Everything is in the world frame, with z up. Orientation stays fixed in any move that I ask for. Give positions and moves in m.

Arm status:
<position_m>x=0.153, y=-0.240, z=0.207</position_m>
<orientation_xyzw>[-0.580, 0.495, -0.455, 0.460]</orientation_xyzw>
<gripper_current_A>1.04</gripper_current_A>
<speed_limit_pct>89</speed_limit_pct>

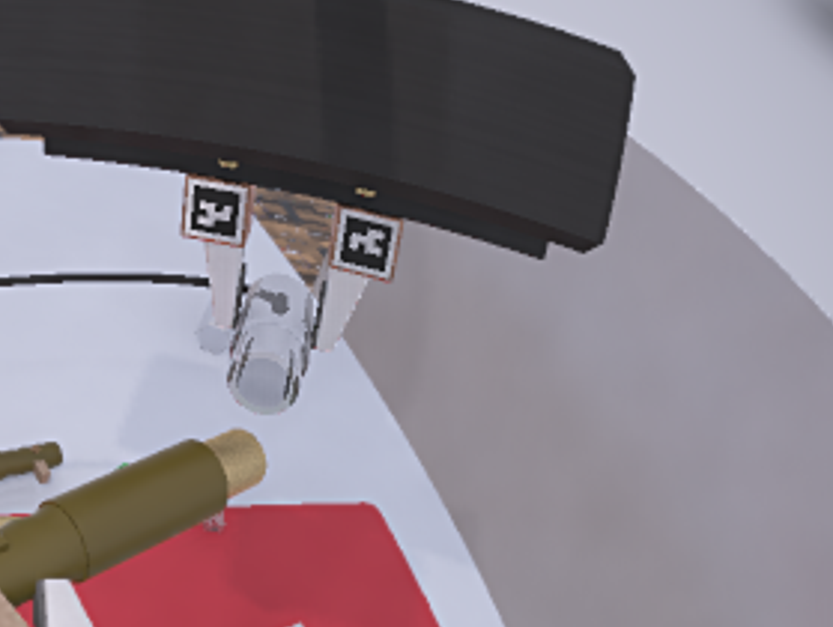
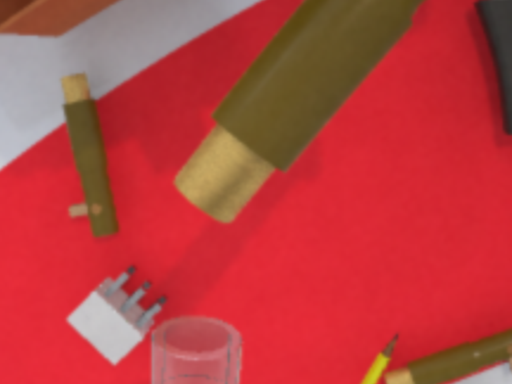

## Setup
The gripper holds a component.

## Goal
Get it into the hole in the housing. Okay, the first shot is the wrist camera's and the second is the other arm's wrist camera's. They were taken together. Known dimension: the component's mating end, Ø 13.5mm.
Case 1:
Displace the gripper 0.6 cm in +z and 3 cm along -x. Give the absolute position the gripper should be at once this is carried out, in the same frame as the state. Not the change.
x=0.123, y=-0.240, z=0.213
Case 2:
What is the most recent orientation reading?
[-0.580, 0.495, -0.455, 0.460]
